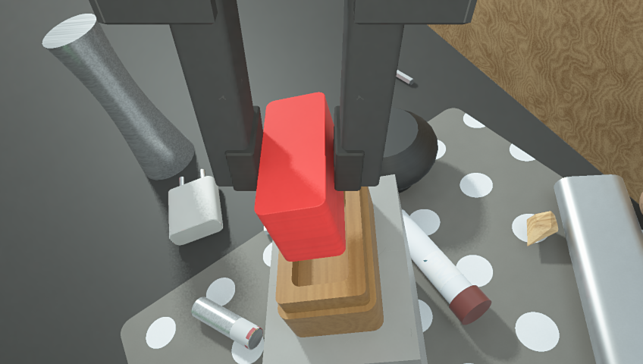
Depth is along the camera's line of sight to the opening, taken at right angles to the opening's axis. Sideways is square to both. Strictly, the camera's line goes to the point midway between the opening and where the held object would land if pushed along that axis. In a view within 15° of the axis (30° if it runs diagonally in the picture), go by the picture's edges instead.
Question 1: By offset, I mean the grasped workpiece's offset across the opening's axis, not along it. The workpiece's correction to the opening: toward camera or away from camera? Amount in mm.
Away from camera, 3.2 mm.

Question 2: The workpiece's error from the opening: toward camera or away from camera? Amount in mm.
Toward camera, 3.2 mm.

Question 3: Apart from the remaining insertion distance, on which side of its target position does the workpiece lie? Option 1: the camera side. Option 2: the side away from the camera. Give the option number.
1

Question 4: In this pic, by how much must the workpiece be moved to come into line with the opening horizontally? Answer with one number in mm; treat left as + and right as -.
+2.4 mm

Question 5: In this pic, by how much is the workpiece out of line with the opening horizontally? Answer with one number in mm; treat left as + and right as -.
-2.4 mm
